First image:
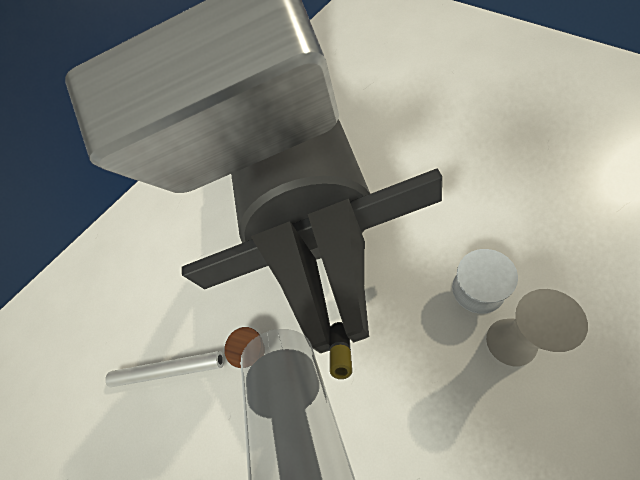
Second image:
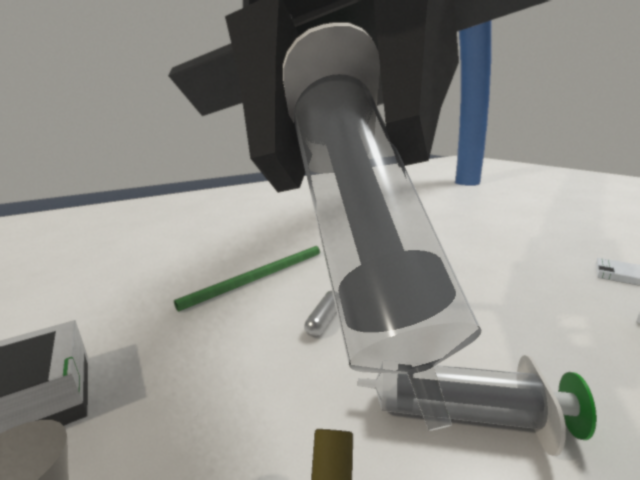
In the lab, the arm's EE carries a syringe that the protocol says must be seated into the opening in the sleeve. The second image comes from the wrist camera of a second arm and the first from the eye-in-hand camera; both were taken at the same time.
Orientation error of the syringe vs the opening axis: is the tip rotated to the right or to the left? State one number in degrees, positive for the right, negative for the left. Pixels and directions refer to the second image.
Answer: 15

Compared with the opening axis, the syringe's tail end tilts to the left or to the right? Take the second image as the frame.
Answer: Left

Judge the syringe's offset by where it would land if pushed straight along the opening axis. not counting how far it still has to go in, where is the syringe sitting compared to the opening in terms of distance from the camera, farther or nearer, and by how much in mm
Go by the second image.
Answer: nearer, 23.6 mm

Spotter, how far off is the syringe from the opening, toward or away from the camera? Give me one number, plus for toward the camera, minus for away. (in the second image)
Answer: +23.6 mm

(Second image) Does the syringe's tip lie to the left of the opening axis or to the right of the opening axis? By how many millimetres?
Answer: Right, 18.1 mm

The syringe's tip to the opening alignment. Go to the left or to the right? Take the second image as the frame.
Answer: Left

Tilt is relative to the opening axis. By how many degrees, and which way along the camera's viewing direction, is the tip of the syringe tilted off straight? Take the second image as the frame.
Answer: 3° toward the camera

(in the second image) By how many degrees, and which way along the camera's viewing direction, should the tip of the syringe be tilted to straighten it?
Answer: 3° away from the camera
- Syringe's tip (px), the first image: [272, 333]
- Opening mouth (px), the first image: [341, 372]
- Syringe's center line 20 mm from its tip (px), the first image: [281, 379]
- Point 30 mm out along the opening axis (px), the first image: [344, 456]
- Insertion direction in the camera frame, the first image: [0.02, -0.45, 0.89]
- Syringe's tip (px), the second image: [440, 427]
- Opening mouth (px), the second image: [334, 430]
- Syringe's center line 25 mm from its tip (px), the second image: [390, 279]
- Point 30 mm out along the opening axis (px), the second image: [340, 296]
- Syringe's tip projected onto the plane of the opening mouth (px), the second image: [440, 432]
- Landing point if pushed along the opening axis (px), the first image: [273, 332]
